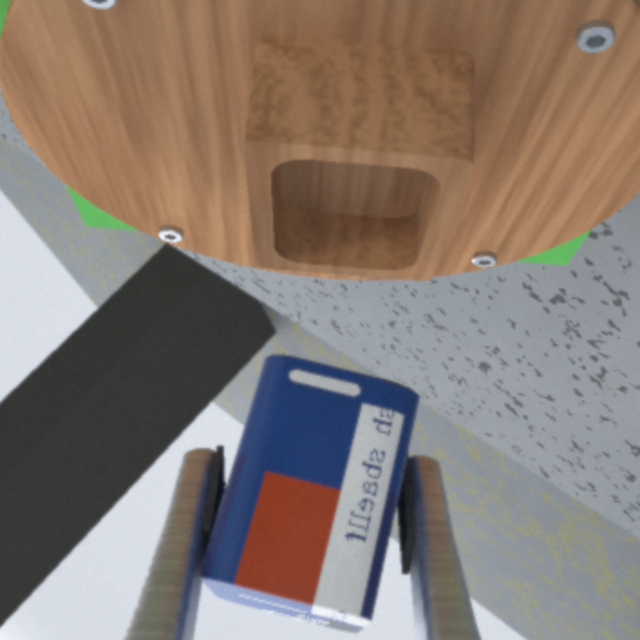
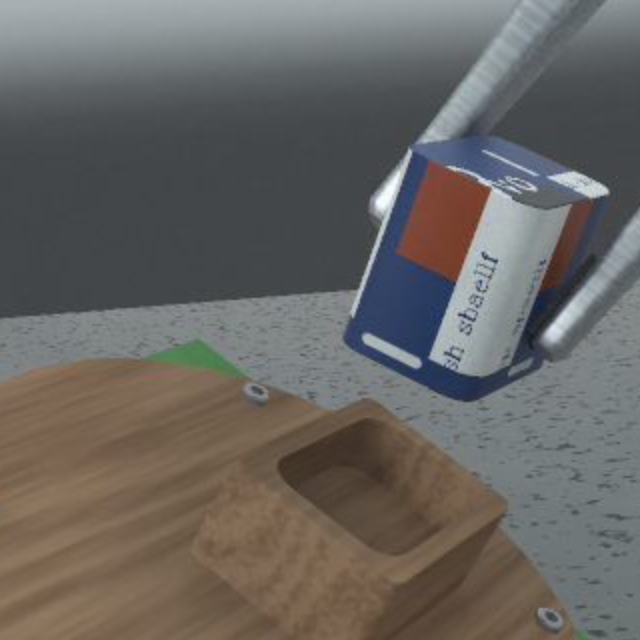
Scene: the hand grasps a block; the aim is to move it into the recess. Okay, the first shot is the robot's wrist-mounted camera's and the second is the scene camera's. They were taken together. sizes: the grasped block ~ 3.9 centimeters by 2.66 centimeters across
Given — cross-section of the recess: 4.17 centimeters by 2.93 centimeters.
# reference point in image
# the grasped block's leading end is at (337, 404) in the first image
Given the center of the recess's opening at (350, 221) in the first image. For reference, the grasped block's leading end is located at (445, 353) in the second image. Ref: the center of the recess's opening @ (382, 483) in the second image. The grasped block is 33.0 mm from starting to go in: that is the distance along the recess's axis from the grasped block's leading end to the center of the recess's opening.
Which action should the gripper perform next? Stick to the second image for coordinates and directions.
Tilt the block's tail end 9 degrees right and 5 degrees closer to the camera, pivoting on its leading end. Shift the block 2.0 mm right and 7.4 mm farther from the camera. Then guide it straight in.
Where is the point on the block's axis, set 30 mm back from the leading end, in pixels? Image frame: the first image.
(294, 572)
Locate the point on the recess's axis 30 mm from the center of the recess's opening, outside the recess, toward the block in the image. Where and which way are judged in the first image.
(340, 375)
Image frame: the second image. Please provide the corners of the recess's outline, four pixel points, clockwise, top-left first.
(264, 466), (374, 412), (488, 498), (390, 564)
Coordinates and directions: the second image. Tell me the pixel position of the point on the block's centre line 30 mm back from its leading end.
(502, 199)
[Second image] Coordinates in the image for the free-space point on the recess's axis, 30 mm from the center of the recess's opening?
(455, 357)
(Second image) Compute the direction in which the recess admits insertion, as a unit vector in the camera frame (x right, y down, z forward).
[-0.50, 0.81, 0.32]
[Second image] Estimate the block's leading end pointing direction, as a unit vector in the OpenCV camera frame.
[-0.36, 0.90, 0.25]
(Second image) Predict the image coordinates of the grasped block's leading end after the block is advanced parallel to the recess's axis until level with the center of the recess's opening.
(362, 494)
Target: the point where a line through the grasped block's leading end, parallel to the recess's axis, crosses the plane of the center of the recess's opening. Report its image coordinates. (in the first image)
(349, 239)
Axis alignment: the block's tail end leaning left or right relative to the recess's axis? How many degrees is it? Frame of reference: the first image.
Left, 10 degrees
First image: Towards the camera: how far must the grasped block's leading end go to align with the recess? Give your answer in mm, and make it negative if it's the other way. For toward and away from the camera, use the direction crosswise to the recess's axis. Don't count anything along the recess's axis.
7.7
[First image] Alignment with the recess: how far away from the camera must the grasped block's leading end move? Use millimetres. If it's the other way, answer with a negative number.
-7.7
